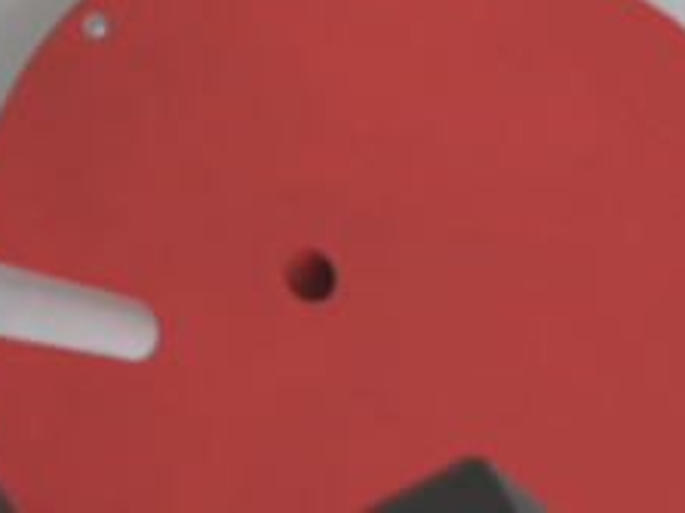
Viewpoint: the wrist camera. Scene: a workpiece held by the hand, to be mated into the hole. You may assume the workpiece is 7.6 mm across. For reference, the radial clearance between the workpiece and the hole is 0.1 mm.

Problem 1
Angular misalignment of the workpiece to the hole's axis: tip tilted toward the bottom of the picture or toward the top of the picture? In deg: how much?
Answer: up, 3 degrees
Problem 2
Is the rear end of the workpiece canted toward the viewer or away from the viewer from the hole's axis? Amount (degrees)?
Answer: toward, 2 degrees
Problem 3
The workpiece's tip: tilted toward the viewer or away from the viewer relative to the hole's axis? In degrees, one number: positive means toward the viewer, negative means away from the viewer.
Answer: -2
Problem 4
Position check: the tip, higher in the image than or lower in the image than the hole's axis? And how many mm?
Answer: lower, 17.2 mm
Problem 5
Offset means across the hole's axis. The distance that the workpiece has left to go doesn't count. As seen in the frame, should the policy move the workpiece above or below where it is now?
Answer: Above
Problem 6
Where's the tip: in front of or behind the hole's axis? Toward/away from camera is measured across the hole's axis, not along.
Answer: behind
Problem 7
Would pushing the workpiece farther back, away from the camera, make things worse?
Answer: Yes
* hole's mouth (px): (308, 274)
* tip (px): (131, 328)
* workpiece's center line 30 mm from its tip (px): (17, 302)
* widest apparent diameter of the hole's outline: 60 px
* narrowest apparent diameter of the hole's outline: 50 px
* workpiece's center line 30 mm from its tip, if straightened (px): (14, 285)
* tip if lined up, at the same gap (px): (246, 240)
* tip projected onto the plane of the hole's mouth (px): (201, 354)
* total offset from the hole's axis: 21.3 mm
